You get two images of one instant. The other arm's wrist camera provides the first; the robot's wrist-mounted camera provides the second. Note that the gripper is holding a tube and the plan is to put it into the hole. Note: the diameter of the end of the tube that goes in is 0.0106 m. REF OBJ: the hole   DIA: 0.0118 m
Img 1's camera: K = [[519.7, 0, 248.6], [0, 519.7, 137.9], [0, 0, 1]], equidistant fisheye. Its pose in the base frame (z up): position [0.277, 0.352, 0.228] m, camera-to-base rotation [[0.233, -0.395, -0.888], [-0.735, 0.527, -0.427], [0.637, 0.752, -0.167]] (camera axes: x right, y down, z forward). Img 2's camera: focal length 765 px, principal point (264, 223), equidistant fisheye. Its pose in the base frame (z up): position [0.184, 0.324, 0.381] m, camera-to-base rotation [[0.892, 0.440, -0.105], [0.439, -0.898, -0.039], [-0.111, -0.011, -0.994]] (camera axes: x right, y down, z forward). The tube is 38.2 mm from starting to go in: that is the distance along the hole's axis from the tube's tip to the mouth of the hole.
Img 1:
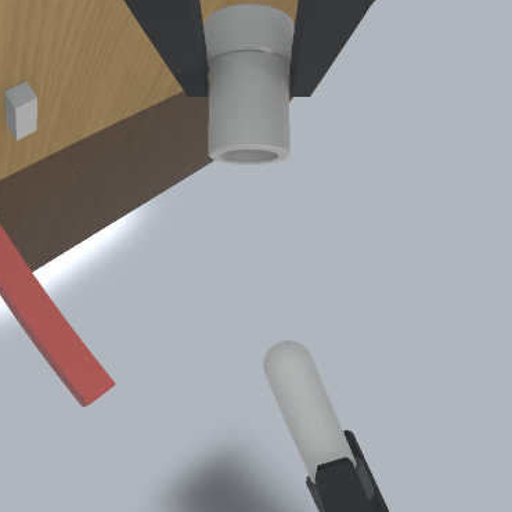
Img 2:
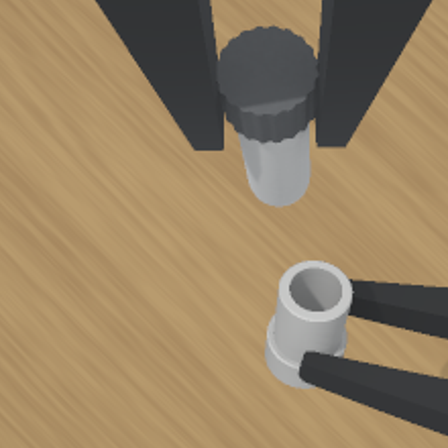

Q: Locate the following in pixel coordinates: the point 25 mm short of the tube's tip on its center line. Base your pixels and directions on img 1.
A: (321, 442)

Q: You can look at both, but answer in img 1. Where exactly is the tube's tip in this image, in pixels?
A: (279, 343)

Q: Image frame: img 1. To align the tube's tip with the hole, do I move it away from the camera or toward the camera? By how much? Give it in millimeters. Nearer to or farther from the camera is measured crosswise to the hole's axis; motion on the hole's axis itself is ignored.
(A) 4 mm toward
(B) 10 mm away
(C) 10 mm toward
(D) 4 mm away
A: C

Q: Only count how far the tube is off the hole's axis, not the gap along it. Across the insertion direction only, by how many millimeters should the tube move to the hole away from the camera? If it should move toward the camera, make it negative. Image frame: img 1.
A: -10 mm

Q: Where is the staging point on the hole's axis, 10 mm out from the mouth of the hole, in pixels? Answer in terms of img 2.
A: (321, 262)

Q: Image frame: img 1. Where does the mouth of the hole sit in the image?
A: (249, 156)

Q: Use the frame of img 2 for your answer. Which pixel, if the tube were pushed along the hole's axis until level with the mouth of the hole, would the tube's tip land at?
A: (268, 305)

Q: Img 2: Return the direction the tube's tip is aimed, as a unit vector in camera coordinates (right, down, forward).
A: [0.06, 0.31, 0.95]

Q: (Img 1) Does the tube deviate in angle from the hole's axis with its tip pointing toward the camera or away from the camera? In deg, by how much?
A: Toward, 3°

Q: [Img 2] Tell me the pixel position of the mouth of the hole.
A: (316, 289)

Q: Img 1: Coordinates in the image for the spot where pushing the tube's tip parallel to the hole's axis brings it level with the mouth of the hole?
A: (277, 166)

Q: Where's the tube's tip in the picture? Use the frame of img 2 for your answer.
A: (280, 186)

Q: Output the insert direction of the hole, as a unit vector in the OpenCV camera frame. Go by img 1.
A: [0.00, -0.97, 0.26]

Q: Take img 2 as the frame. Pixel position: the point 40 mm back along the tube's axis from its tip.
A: (267, 74)

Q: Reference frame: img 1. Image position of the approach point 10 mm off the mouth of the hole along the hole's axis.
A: (249, 205)
